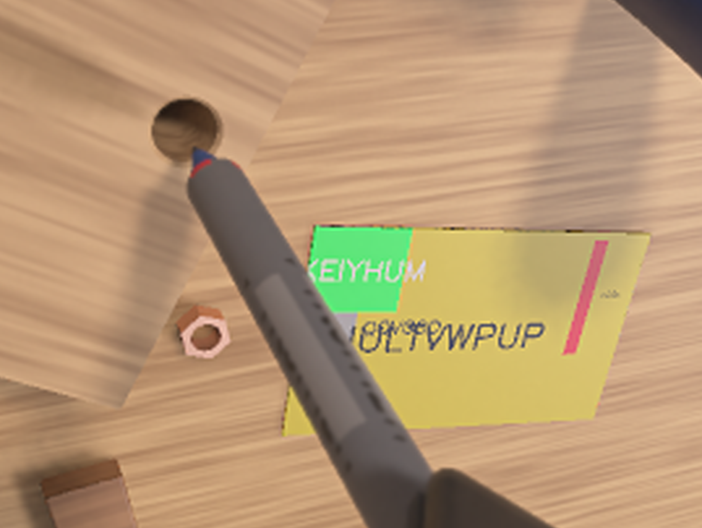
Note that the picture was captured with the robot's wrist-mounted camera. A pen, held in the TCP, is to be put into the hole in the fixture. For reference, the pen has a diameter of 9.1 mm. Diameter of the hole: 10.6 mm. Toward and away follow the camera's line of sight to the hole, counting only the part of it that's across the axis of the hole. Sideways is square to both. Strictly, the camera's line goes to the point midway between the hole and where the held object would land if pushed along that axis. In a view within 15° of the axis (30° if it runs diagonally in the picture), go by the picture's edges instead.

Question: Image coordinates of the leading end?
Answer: (194,149)
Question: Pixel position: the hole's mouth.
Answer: (185,132)
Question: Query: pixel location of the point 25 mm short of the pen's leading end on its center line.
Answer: (236,220)
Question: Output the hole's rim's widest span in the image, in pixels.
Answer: 66
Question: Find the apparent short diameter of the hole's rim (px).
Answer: 62
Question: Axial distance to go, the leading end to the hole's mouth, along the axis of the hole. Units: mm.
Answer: 6.6 mm
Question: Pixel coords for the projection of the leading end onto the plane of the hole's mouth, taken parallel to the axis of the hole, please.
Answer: (185,132)
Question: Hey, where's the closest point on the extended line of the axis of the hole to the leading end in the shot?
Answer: (195,149)
